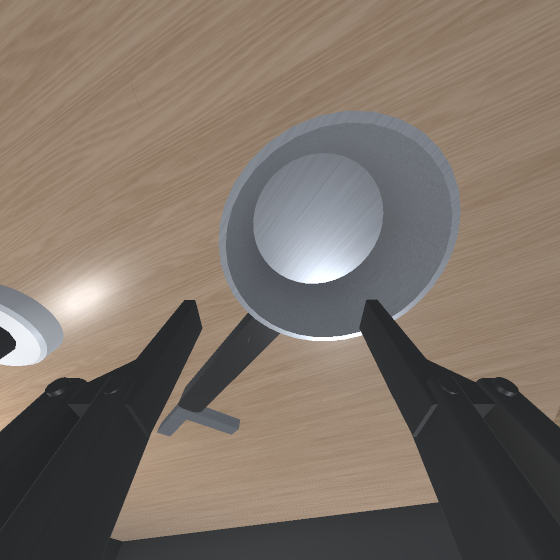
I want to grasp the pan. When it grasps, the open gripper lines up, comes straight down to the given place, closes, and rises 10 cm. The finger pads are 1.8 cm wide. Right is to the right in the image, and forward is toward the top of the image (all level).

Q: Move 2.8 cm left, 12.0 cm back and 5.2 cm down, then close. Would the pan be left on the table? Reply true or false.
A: true
